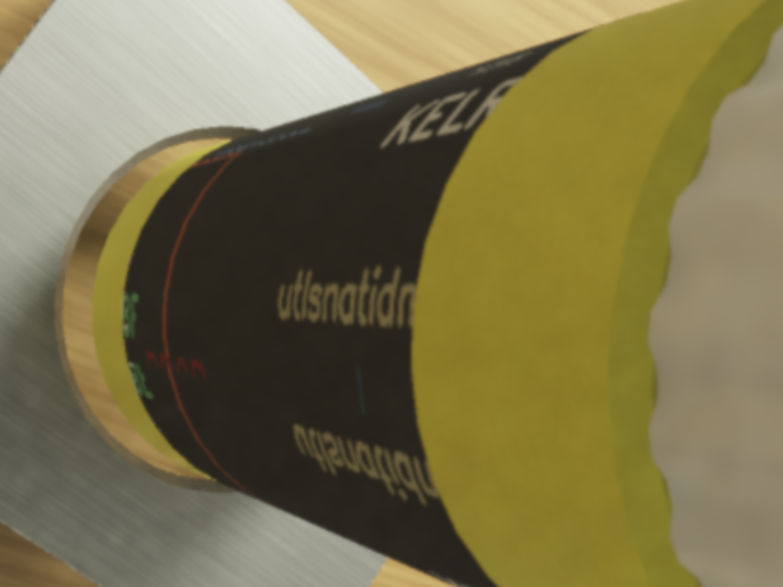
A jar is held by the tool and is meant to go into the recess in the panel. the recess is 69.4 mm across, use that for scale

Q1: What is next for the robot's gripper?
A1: It's lined up and straight, so push it straight in.
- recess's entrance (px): (234, 311)
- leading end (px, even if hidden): (252, 312)
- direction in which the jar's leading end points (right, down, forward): [-0.35, -0.07, 0.94]
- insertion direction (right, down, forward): [-0.35, -0.07, 0.94]
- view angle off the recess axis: 22 degrees
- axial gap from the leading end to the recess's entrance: 1.0 cm
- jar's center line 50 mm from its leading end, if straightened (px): (383, 318)
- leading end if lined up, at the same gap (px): (254, 312)
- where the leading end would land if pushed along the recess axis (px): (231, 311)
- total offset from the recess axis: 0.1 cm
